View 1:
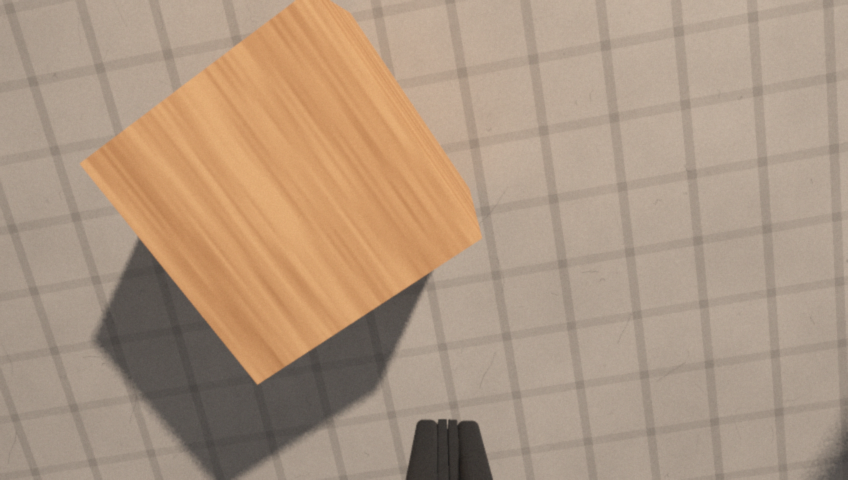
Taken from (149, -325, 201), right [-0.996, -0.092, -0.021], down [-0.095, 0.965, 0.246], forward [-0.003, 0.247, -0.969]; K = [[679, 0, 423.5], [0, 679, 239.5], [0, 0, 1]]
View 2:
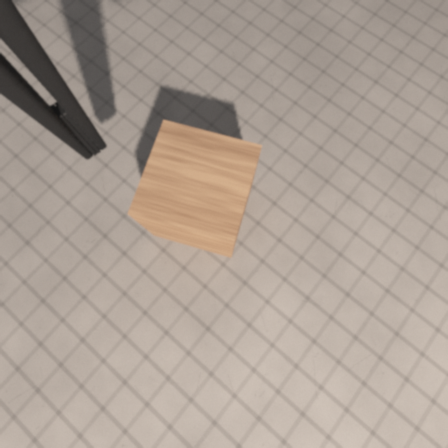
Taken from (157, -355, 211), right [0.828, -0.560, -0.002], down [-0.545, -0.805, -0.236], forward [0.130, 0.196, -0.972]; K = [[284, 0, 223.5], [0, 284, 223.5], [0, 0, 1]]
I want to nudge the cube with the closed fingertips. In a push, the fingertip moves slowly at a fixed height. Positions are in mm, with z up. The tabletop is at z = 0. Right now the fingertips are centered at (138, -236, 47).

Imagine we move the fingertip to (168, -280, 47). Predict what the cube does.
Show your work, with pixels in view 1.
The push goes from (447, 434) to (339, 255).
In view 1, it goes mostly up.
The center of mass is at (308, 178). Projected to the push's height, it's at (295, 189).
The push's line passes through the center of mass.
Pushing up, through the center of mass, slides it with almost no turn.
Answer: It slides along with almost no turn.

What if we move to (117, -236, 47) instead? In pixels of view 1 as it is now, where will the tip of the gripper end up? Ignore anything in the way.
(532, 442)

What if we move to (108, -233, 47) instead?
(563, 456)
